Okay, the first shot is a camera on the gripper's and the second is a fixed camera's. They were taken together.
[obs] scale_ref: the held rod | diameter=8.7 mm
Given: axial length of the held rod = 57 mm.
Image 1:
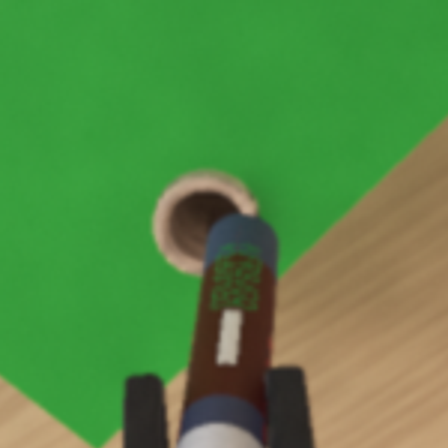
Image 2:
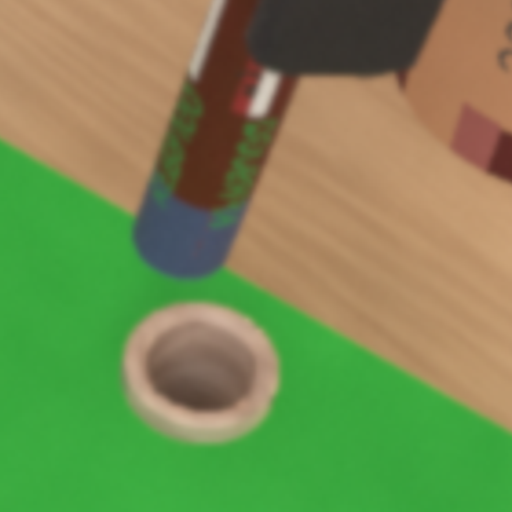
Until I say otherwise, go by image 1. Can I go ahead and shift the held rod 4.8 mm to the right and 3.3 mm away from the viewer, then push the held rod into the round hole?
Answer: No. That move goes the wrong way. Tilt the held rod's back end 5.0° toward the viewer, pivoting on its tip. Move the held rod 4.8 mm to the left and 3.3 mm away from the viewer. Then guide it straight in.
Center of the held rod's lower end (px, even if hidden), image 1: x=243, y=242
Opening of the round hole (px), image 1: x=206, y=228
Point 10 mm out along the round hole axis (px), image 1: x=201, y=261
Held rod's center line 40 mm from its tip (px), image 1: x=221, y=443
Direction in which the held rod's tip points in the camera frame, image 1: [0.06, -0.61, 0.79]
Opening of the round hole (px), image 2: x=202, y=362
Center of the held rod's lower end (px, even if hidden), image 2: x=178, y=247
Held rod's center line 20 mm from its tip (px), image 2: x=235, y=96
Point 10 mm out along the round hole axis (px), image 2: x=219, y=293
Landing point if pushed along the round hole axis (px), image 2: x=161, y=318
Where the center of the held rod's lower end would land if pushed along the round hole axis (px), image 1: x=246, y=209

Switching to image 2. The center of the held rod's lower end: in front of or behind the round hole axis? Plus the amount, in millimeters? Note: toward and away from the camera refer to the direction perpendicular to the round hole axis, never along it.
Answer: Behind, 3.8 mm

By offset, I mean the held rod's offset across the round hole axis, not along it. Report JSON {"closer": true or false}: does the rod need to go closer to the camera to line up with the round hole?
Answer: {"closer": true}
